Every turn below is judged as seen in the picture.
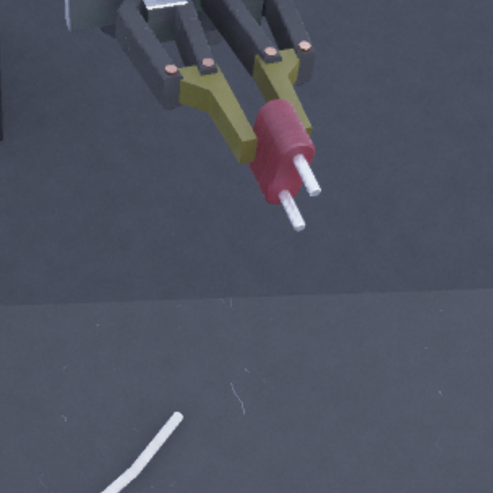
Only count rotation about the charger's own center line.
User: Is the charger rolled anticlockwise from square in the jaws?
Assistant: no
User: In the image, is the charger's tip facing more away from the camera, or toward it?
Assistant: toward
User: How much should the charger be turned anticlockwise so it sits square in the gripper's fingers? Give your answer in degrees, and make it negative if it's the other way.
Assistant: 10
